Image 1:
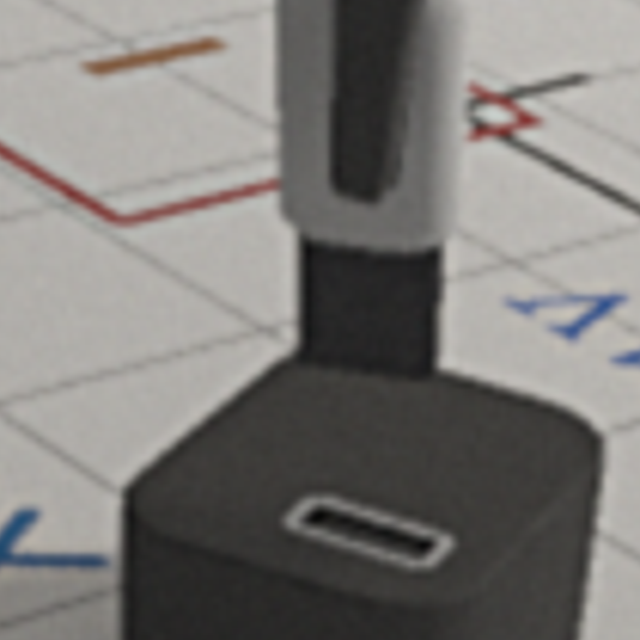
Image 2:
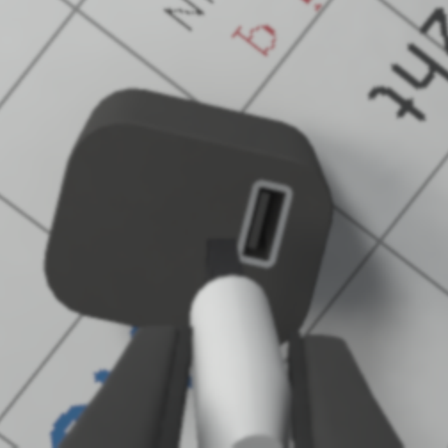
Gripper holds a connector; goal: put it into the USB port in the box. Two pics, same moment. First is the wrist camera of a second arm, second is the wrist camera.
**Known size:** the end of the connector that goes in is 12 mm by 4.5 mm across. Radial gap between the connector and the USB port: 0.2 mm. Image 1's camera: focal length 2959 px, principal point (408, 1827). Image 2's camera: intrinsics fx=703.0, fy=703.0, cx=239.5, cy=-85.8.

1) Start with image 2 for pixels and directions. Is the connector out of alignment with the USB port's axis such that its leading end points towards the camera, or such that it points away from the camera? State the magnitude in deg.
3.8 degrees towards

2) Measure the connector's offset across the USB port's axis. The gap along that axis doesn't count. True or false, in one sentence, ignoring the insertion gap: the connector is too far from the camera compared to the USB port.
True, it is too far from the camera.

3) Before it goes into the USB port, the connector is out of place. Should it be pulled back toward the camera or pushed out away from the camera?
Pulled back

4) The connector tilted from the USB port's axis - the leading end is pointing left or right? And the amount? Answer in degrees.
4.9 degrees left

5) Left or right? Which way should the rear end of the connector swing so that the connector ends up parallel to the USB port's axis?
Left

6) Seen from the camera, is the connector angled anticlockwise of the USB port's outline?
Yes
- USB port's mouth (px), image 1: (369, 532)
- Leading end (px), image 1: (369, 362)
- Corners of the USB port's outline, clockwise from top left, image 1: (293, 523), (317, 502), (444, 541), (421, 563)
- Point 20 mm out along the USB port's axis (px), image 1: (389, 292)
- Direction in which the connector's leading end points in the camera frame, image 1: [-0.02, 0.59, 0.80]
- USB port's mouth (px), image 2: (264, 223)
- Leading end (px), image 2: (219, 274)
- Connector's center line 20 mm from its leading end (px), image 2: (236, 371)
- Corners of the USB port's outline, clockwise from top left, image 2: (259, 185), (287, 191), (269, 262), (241, 255)
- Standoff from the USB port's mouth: 11 mm
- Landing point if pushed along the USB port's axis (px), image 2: (218, 238)
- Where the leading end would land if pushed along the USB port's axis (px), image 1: (358, 489)

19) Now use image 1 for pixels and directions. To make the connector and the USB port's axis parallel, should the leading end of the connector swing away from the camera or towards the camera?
Towards

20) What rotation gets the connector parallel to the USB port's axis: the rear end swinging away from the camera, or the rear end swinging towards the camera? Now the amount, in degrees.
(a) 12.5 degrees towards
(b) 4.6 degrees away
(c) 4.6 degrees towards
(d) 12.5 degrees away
b
